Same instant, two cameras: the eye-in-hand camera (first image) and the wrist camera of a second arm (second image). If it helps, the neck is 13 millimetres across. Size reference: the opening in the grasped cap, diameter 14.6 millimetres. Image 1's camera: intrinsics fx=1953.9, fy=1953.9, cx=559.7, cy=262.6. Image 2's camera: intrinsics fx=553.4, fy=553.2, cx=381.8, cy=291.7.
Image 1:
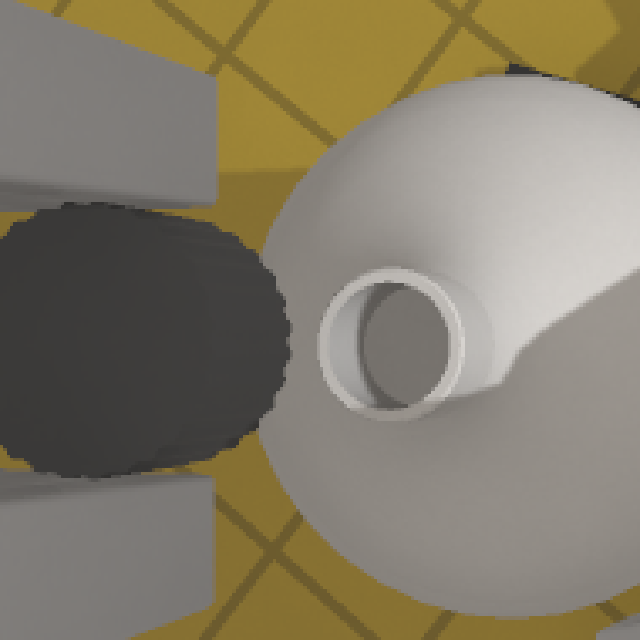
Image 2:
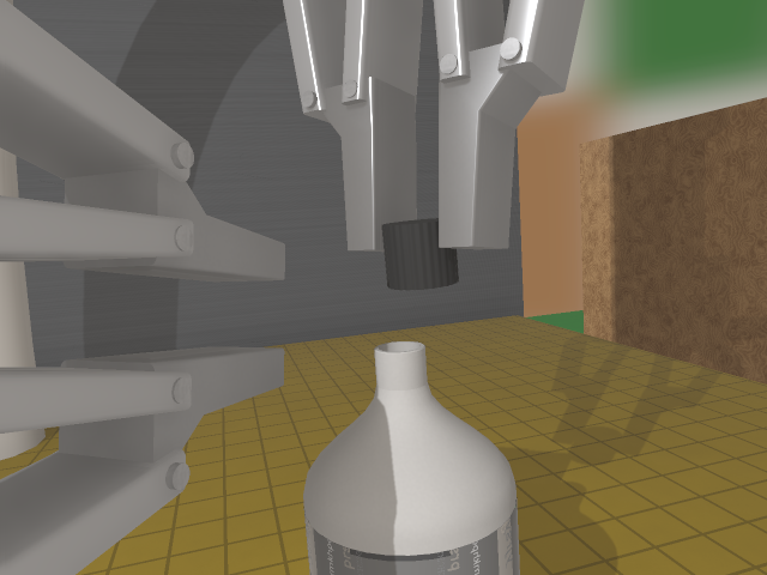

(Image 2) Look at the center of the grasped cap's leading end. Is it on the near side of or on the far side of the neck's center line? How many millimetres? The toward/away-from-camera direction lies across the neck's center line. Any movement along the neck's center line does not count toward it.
10.4 mm to the far side
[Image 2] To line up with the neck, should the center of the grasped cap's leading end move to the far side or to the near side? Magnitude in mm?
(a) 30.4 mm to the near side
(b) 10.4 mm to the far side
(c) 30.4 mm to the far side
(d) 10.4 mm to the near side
d
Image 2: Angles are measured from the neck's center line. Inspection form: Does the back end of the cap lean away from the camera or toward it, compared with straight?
The back end leans 2.7° toward the camera.
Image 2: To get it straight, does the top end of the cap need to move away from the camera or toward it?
Away
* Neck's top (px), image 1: [388, 345]
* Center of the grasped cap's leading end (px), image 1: [172, 341]
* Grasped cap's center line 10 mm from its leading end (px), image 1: [120, 340]
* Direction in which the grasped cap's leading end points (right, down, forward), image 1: [0.18, 0.04, 0.98]
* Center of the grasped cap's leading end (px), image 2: [423, 283]
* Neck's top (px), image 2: [399, 346]
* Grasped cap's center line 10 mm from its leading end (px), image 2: [419, 246]
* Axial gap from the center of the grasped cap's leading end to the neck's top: 14.6 mm
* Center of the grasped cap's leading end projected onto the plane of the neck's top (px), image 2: [426, 336]
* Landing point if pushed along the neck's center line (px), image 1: [245, 341]
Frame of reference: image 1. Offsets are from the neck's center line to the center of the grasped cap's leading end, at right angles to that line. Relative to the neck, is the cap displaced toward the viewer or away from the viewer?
Away from the viewer
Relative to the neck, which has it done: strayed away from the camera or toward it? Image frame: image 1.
away
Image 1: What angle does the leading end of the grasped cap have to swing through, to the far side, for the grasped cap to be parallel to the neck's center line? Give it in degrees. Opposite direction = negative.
-3.1
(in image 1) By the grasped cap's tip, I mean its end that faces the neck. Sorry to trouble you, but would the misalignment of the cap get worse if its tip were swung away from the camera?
Yes
